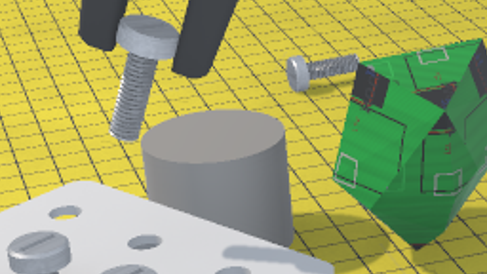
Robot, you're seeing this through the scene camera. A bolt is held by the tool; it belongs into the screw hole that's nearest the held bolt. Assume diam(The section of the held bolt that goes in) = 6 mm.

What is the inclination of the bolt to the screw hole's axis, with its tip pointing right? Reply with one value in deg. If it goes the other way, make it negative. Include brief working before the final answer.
Tip at [123, 134]
20 mm back along its center line: [147, 39]
If it were straight, that would be at [109, 33]
The difference has a component of 37.0 px right
At about 5.44 px/mm, that's 37.0 / 5.44 = 6.8 mm
Its back end leans asin(6.8 / 20) = 20° that way, so its tip points left
So: -20
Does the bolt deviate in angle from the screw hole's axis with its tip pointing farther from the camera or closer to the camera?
Farther
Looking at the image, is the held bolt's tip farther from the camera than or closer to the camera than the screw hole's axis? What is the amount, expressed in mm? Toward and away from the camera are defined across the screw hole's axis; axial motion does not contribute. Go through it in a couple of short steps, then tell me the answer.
Tip at [123, 134], screw hole at [145, 242]
Gap along the axis ≈ 22.3 mm
Pushed straight in, it lands at [137, 240]
Its miss has a component of 2.6 px farther from the camera
Scale that way ≈ 2.1 px/mm
Offset = 2.6 / 2.1 = 1.2 mm
So: Farther, 1.2 mm
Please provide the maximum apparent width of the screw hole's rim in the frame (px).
36 px
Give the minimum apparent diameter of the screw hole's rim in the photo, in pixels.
15 px
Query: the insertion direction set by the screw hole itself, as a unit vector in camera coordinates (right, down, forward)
[0.06, 0.88, 0.48]
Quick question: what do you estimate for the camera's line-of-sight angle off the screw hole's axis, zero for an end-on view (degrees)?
66 degrees
